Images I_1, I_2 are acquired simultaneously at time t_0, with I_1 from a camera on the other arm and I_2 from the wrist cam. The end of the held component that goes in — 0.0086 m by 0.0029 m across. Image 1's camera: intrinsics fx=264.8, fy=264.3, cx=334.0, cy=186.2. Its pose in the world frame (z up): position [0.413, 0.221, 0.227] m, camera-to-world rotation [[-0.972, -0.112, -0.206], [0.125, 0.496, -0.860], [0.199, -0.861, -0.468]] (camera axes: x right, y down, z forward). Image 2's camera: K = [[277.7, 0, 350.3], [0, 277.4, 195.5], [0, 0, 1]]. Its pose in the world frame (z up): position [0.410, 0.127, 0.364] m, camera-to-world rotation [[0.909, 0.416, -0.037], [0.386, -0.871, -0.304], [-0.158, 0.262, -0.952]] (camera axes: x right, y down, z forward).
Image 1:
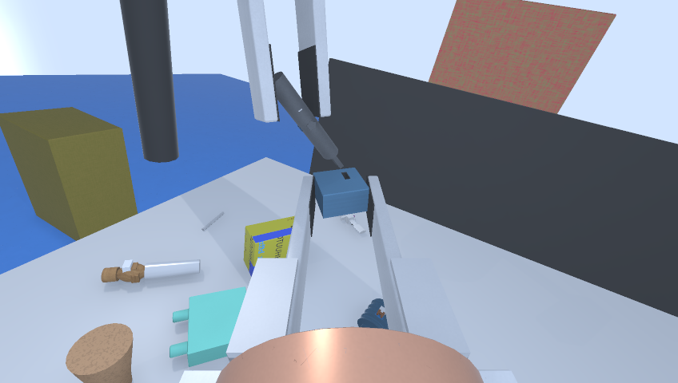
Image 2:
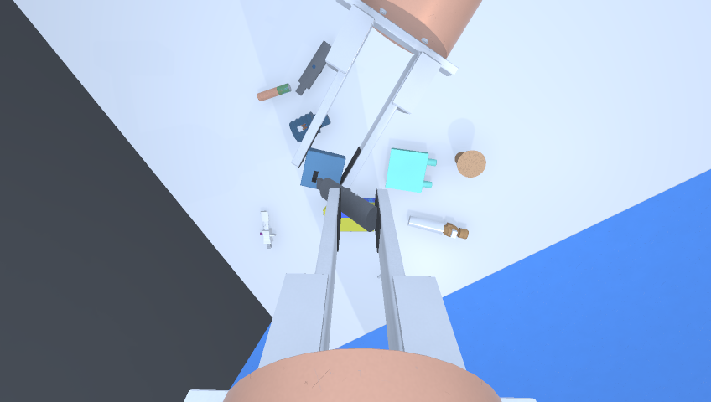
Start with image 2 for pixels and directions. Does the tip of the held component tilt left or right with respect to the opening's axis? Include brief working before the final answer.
Tip at [318, 182]
50 mm back along its center line: [355, 207]
If it were straight, that would be at [312, 202]
The difference has a component of 42.0 px right
At about 1.57 px/mm, that's 42.0 / 1.57 = 26.8 mm
Its rear end leans asin(26.8 / 50) = 32° that way, so its tip points left
Answer: Left
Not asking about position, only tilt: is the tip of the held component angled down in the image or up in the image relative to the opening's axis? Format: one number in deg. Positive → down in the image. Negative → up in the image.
-7
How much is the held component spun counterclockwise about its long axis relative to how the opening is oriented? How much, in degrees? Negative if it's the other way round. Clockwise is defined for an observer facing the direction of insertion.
9
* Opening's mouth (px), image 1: [345, 175]
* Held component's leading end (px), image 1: [339, 165]
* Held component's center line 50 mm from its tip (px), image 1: [294, 106]
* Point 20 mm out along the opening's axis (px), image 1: [346, 148]
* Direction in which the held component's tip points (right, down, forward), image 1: [0.52, 0.62, 0.59]
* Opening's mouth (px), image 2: [315, 176]
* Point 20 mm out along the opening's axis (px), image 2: [312, 182]
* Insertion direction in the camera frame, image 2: [-0.04, -0.29, 0.96]
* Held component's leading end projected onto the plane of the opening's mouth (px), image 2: [318, 180]
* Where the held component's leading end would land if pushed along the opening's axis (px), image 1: [339, 174]
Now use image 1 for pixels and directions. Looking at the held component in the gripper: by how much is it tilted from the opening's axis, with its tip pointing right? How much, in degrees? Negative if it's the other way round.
31
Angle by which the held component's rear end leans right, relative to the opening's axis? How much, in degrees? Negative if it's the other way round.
-31
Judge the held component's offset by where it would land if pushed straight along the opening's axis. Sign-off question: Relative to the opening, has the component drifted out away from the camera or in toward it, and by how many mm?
Out away from the camera, 1.3 mm
